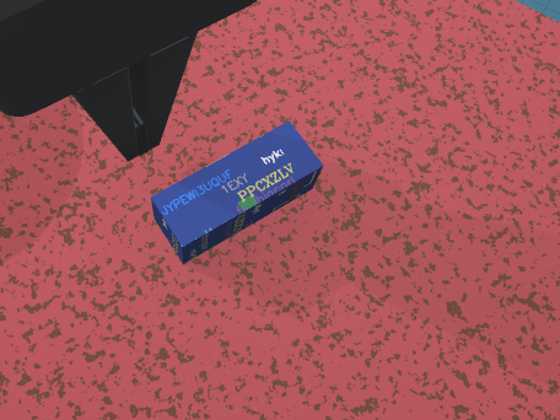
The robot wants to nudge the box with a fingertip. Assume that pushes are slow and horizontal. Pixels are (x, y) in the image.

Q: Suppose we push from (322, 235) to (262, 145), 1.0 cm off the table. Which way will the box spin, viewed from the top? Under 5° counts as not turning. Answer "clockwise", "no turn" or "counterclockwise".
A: counterclockwise
